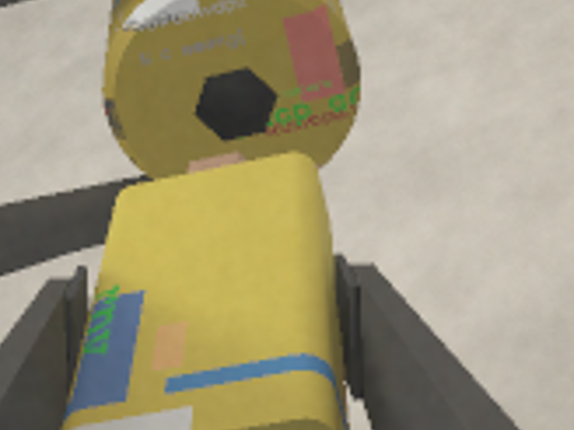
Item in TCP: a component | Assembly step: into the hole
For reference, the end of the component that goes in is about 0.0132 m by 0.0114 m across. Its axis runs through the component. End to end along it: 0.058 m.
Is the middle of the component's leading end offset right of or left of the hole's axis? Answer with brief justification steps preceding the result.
Tip at (224, 191), hole at (235, 105)
Gap along the axis ≈ 28.6 mm
Pushed straight in, it lands at (218, 97)
Its miss has a component of 17.1 px left
Scale that way ≈ 6.43 px/mm
Offset = 17.1 / 6.43 = 2.7 mm
Answer: Left
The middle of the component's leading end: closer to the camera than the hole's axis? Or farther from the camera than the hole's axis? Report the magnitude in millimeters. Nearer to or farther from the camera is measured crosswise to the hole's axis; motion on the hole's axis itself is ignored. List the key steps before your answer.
Tip at (224, 191), hole at (235, 105)
Gap along the axis ≈ 28.6 mm
Pushed straight in, it lands at (218, 97)
Its miss has a component of 8.7 px closer to the camera
Scale that way ≈ 5.75 px/mm
Offset = 8.7 / 5.75 = 1.5 mm
Answer: Closer, 1.5 mm
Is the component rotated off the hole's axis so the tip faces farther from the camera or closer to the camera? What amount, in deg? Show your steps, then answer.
If it were straight, the component would be seen about 31° from end-on
It's seen about 29° from end-on
Its tail end leans 31 - 29 = 2° closer to the camera, so its tip points farther from the camera
Answer: Farther, 2 degrees
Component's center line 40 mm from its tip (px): (212, 375)
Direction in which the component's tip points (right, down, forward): [0.04, -0.41, 0.91]
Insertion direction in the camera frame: [-0.03, -0.44, 0.90]
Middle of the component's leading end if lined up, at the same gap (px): (245, 199)
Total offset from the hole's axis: 3.1 mm
